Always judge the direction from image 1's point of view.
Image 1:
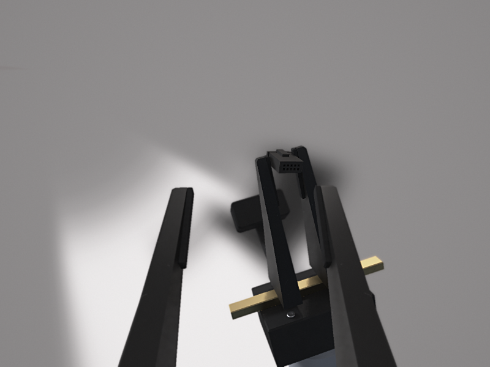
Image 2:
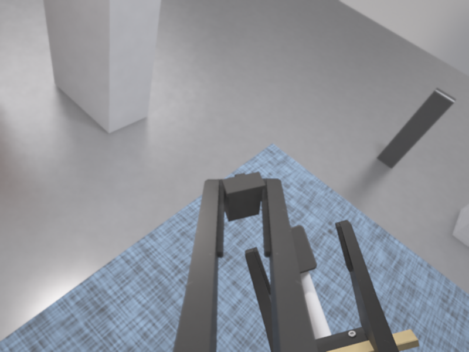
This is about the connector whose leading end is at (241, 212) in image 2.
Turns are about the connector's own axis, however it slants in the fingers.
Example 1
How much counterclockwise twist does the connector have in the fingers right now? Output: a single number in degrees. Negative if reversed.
-17
